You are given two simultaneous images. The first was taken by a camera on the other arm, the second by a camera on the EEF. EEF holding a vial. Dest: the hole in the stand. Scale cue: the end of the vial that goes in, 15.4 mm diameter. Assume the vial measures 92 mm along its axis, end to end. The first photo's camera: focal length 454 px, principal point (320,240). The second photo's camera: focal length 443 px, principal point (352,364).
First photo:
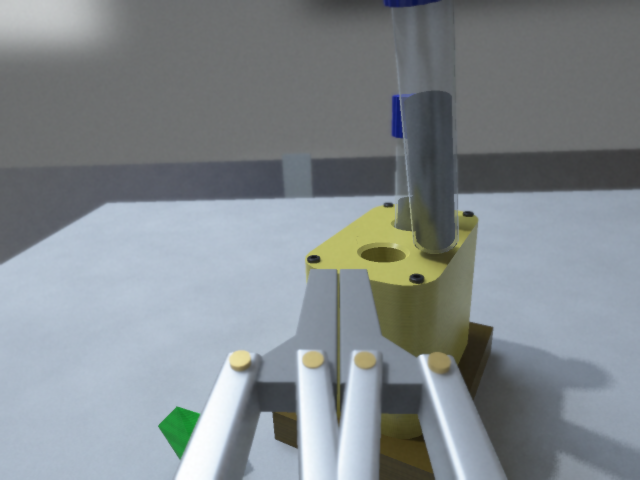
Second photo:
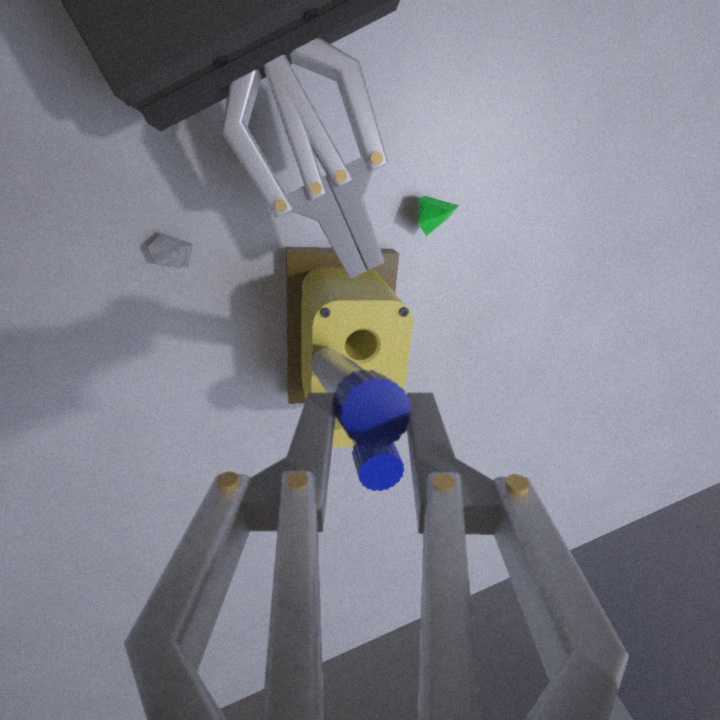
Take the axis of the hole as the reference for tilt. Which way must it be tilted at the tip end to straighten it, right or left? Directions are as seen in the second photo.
right

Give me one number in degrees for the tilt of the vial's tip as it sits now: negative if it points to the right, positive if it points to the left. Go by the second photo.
+7.0°

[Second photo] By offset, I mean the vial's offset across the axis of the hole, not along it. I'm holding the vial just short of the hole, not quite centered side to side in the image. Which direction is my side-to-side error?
Leftward.

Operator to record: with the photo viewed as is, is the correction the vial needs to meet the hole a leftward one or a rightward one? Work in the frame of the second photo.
Rightward

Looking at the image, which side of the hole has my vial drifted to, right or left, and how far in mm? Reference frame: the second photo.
Left, 18.0 mm

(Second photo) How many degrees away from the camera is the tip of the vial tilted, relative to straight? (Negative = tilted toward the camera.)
16.5°
